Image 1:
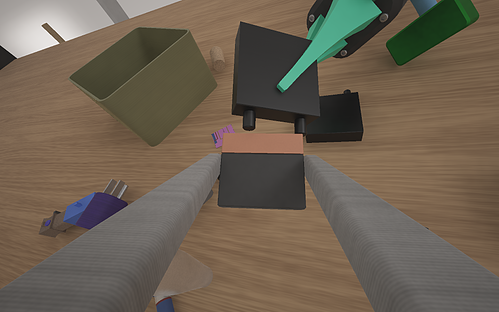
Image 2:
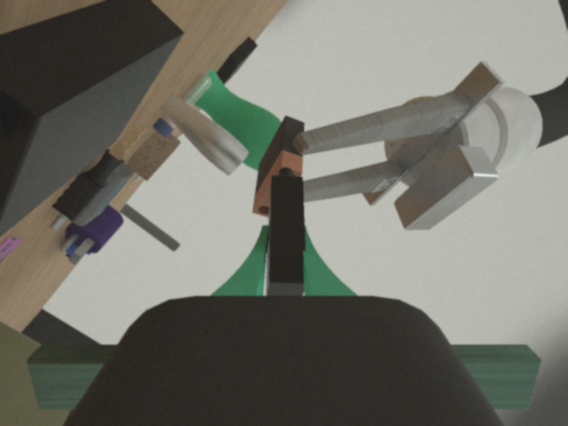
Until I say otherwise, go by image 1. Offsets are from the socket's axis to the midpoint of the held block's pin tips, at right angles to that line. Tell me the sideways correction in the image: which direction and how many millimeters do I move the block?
Left, 7 mm

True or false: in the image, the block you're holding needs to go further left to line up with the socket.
True

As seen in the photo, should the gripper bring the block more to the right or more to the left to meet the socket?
It should bring it more to the left.

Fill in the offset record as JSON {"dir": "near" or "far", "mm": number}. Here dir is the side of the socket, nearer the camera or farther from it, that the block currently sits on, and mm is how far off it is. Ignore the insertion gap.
{"dir": "near", "mm": 1}

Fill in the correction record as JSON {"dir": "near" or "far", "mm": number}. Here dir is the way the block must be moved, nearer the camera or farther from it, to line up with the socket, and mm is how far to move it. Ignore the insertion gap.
{"dir": "far", "mm": 1}

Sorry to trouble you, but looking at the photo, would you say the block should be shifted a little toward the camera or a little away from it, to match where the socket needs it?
away

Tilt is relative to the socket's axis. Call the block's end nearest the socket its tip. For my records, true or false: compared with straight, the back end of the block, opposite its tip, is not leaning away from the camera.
True
